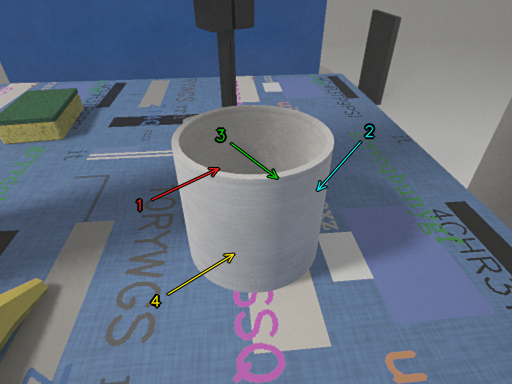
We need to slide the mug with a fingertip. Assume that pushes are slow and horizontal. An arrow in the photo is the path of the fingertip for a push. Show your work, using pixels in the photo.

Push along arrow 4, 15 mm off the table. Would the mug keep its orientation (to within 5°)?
Center of mass: [247, 197]
Path: [167, 294] to [233, 254]
Looking along the push, its line passes 19 mm right of the center of mass.
Pushing on the right turns it counterclockwise.
Answer: No.
